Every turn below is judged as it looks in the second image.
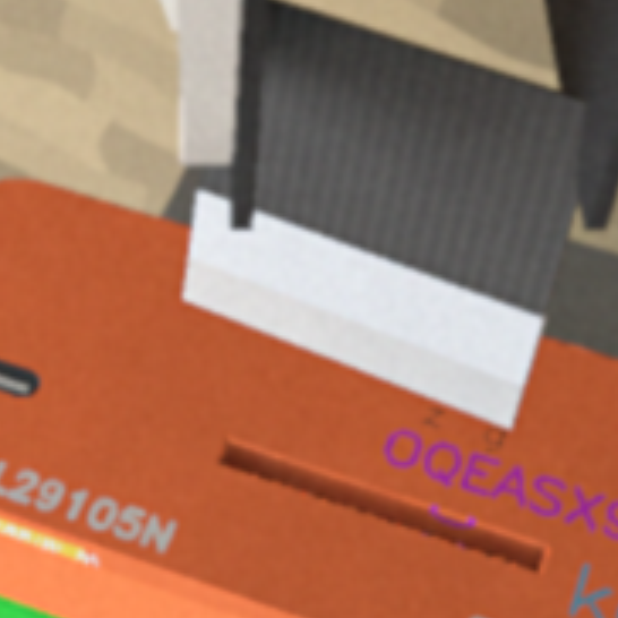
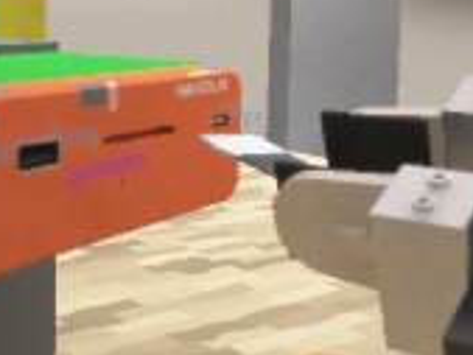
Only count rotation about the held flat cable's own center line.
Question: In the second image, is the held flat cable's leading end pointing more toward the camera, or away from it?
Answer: Away
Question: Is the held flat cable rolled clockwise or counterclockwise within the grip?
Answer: Clockwise
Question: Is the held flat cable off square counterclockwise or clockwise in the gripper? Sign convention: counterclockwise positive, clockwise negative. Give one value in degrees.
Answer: -28
